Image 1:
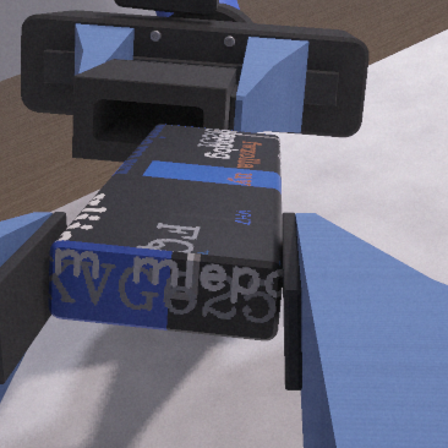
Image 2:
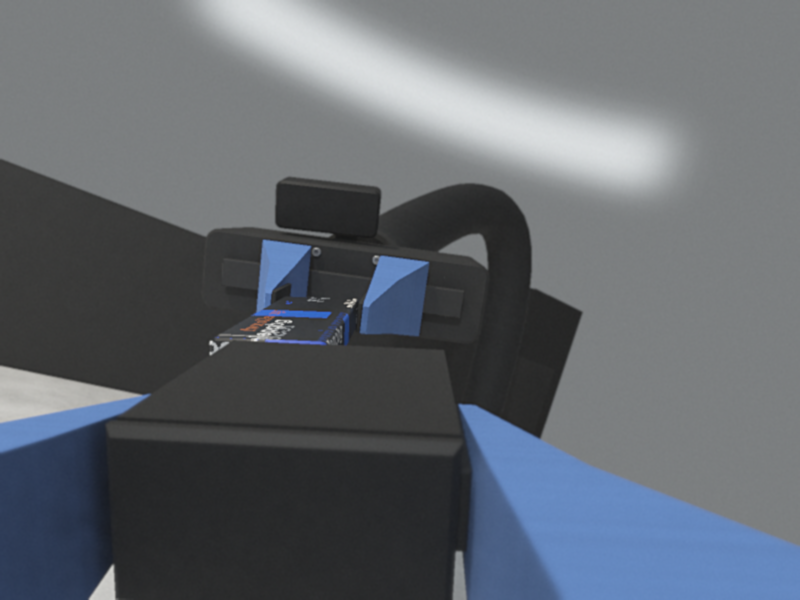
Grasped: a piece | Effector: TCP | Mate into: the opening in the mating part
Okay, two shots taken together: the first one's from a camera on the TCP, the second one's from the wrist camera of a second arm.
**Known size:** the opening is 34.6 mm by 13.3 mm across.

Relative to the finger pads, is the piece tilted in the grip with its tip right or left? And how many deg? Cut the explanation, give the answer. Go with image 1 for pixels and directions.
0°
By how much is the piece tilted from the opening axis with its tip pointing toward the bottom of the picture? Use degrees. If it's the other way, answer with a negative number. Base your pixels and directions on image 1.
0
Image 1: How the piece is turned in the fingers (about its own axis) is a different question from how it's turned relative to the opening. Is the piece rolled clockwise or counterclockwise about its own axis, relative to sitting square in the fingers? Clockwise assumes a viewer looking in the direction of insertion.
Clockwise
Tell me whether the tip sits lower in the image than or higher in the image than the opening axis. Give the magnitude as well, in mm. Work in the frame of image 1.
Lower, 1 mm
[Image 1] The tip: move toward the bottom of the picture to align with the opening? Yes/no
No
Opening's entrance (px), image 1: (147, 123)
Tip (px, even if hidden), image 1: (215, 151)
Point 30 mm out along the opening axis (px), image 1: (124, 148)
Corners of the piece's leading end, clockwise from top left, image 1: (157, 125), (277, 136), (274, 176), (155, 164)
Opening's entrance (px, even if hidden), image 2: (337, 400)
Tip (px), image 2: (267, 361)
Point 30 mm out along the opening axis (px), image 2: (353, 363)
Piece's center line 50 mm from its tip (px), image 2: (306, 324)
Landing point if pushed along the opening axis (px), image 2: (234, 393)
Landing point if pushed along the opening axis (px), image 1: (224, 128)
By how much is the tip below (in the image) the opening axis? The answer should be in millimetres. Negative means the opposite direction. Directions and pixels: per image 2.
-1
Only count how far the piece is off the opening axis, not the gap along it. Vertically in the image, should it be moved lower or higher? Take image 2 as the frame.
Lower
